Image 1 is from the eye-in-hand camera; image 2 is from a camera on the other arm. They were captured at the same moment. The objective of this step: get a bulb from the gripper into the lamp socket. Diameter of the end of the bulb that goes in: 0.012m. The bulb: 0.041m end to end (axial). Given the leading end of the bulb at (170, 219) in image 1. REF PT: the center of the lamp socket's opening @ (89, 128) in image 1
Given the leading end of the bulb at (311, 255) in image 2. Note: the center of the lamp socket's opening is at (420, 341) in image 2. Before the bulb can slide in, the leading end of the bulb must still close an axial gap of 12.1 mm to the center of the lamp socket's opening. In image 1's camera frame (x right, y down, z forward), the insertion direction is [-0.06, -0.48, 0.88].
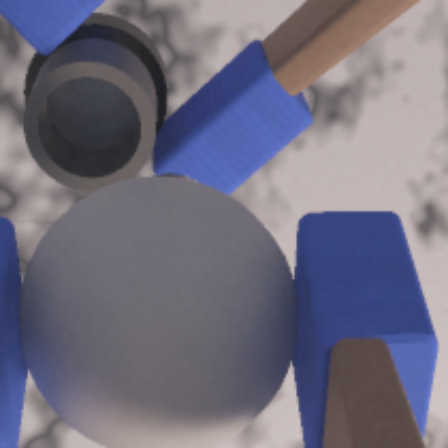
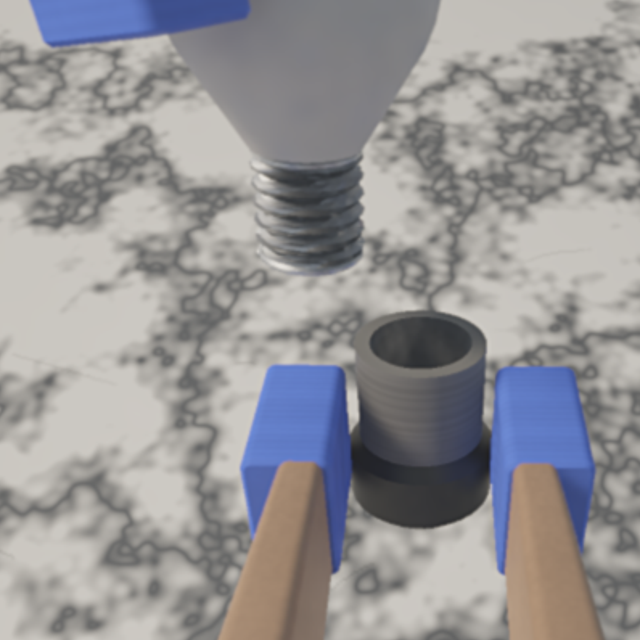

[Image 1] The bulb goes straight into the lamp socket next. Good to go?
Not yet. Swing the bulb's back end 2° right, pivoting on its leading end. Shift the bulb 10.5 mm left and 6.3 mm closer to the camera. Then guide it straight in.
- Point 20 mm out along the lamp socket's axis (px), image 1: (79, 180)
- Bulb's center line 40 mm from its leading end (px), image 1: (153, 377)
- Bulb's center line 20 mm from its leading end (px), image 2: (301, 57)
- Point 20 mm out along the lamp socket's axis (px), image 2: (420, 177)
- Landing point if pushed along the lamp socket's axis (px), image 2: (320, 350)
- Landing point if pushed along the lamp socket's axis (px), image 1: (169, 185)

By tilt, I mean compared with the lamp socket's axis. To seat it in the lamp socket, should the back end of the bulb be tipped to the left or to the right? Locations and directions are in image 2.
left

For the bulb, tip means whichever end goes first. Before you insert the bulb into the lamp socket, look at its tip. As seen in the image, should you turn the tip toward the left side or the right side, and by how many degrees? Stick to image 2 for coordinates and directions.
The right side, 2 degrees
